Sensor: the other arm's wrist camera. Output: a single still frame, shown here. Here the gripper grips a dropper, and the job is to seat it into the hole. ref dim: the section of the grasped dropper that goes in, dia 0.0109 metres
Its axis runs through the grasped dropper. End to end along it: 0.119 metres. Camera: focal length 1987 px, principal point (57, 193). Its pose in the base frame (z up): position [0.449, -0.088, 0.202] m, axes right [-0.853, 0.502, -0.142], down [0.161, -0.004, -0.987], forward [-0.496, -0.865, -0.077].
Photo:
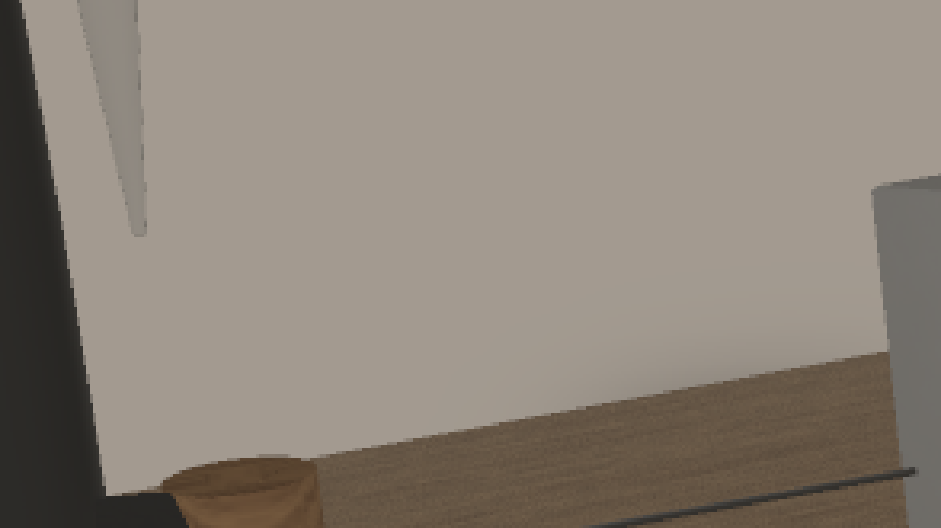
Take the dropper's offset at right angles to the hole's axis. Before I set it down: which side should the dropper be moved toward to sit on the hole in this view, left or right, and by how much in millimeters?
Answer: Right, 10 millimeters
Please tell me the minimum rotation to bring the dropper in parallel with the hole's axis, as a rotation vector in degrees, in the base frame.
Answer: [0, 0, 0]
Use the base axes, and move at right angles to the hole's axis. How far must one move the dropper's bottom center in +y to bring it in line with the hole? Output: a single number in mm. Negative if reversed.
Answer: 10
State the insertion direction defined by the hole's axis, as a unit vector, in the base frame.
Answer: [0.00, 0.00, -1.00]
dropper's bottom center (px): (139, 234)
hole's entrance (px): (238, 475)
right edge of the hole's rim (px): (276, 471)
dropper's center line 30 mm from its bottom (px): (112, 39)
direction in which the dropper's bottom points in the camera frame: [0.14, 0.99, 0.08]
